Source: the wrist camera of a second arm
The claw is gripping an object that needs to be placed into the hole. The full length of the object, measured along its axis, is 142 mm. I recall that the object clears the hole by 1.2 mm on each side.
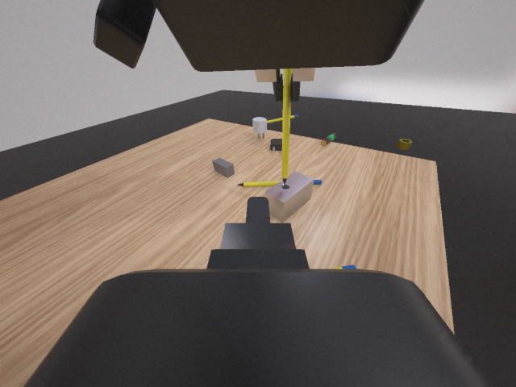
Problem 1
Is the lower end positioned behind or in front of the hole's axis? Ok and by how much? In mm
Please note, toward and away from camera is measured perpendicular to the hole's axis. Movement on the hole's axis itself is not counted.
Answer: Can't tell exactly from this view: probably between 10.0 mm in front and 0.0 mm. A closer look or another angle would help.
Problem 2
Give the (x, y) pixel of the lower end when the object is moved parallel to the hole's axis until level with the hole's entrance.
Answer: [284, 188]
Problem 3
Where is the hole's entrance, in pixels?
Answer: [285, 186]
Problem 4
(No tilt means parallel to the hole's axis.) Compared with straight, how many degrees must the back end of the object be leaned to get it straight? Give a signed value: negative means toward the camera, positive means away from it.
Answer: -5°
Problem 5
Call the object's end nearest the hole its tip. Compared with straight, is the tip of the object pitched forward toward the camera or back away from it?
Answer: The tip is pitched forward toward the camera.
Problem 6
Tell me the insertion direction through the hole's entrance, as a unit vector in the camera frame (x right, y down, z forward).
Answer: [0.05, 0.77, 0.63]
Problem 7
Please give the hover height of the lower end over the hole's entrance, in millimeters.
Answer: 6.5 mm
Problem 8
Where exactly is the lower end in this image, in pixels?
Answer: [284, 184]
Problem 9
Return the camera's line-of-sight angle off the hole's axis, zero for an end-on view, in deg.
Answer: 53 deg
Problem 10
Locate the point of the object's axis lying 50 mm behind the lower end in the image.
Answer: [285, 147]
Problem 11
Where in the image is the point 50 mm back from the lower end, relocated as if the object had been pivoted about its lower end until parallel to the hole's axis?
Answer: [286, 149]
